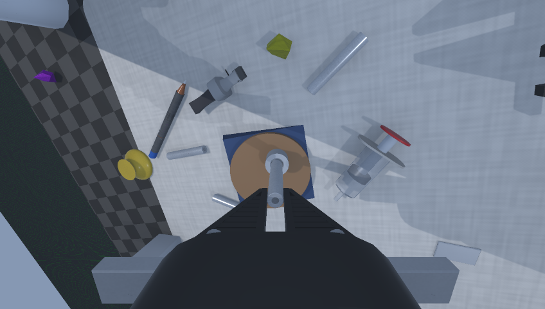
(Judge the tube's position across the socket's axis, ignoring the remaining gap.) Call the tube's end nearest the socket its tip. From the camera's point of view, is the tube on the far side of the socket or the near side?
The near side

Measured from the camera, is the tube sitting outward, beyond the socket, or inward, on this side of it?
Inward

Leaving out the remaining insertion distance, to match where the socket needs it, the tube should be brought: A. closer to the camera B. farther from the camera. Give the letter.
B
